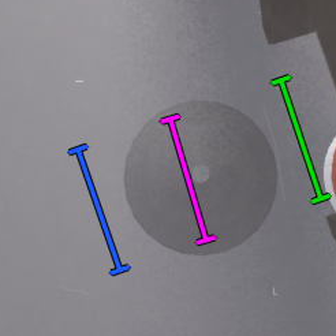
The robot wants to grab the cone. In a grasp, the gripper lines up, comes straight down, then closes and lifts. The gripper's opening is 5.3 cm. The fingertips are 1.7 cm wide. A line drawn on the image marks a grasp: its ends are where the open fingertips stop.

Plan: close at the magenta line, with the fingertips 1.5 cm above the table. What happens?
It slips out of the fingers as they lift.
